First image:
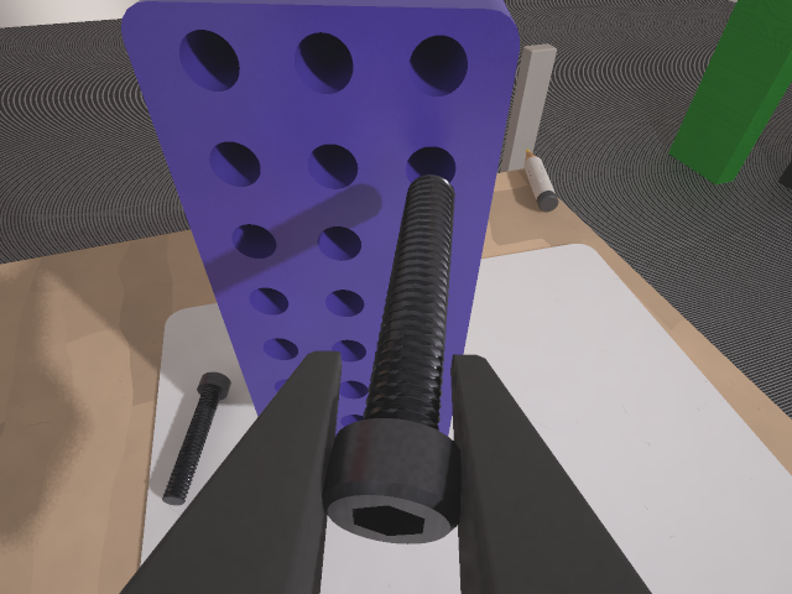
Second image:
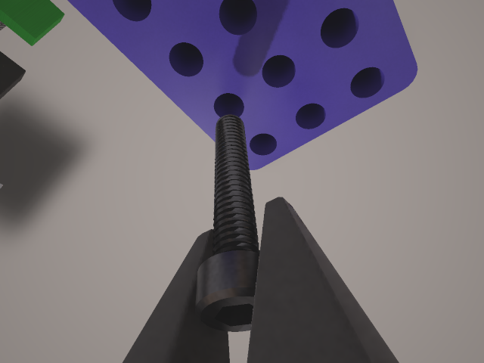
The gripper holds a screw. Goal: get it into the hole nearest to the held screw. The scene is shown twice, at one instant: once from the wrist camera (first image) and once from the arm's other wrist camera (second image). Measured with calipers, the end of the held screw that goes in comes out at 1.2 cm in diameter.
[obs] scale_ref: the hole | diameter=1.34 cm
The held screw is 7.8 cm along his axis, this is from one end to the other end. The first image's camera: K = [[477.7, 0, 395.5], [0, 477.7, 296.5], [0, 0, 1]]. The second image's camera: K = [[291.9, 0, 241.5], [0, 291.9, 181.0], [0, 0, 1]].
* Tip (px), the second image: [229, 126]
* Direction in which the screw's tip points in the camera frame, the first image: [0.12, -0.70, 0.70]
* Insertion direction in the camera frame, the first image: [0.02, -0.71, 0.71]
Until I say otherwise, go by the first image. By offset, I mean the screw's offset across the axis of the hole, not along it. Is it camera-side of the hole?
Yes.
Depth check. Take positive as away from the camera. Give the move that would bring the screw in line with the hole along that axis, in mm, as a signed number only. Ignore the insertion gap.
+1
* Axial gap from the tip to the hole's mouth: 14 mm
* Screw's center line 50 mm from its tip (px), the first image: [409, 355]
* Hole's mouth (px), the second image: [228, 107]
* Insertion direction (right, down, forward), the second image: [0.02, -0.70, 0.71]
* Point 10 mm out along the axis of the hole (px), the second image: [227, 119]
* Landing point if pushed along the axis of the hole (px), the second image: [231, 108]
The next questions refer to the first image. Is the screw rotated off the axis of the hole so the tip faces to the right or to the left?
Right
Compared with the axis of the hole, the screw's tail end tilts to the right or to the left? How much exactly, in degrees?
Left, 6 deg
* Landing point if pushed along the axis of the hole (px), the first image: [429, 165]
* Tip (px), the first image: [430, 194]
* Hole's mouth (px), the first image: [430, 169]
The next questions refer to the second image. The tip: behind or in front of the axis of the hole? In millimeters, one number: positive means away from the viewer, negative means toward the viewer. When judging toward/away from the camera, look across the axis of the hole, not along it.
+1
